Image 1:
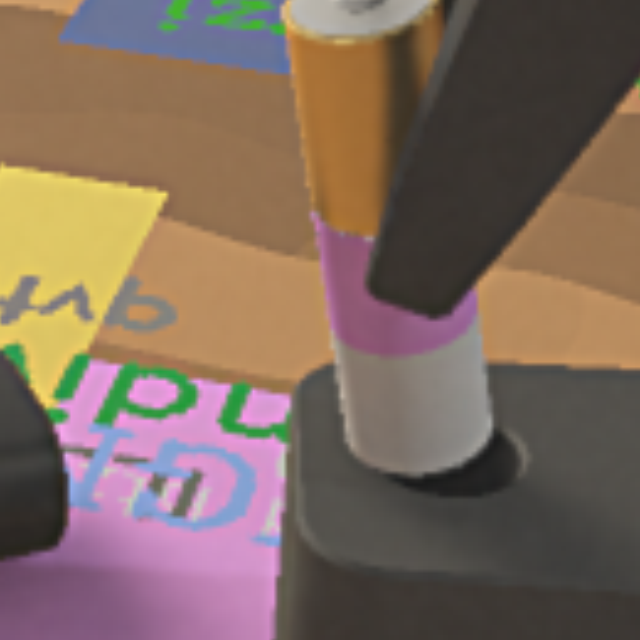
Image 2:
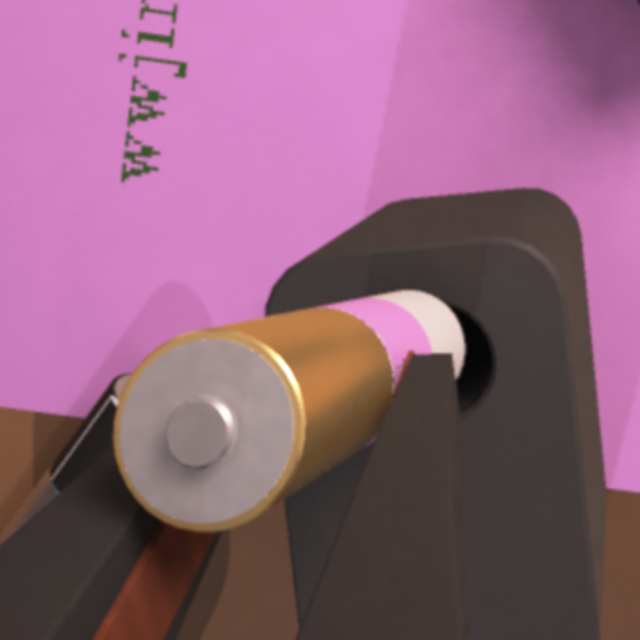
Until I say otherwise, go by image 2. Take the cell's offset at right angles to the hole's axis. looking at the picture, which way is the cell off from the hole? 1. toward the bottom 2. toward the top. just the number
2

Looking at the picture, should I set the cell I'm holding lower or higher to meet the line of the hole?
lower

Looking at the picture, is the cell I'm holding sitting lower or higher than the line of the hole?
higher

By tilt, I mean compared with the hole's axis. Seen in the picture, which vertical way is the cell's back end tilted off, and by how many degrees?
Up, 11°

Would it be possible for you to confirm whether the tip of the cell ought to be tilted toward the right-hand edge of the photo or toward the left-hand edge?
It ought to be tilted toward the left-hand edge.

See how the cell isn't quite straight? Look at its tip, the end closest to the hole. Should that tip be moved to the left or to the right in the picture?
Left

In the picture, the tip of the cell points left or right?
right

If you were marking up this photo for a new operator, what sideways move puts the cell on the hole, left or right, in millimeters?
Right, 2 mm

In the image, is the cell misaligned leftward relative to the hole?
Yes
